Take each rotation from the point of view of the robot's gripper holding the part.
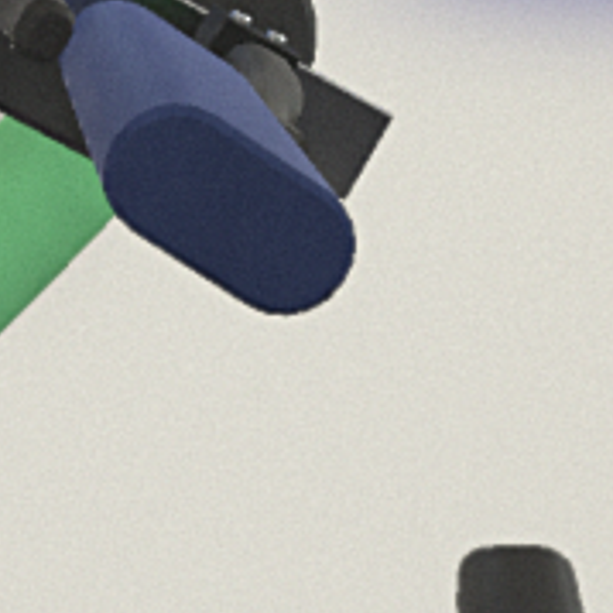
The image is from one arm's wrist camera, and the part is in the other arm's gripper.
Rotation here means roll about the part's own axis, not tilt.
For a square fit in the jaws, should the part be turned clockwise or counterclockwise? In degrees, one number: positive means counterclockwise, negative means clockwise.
-5
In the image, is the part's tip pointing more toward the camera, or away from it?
Toward
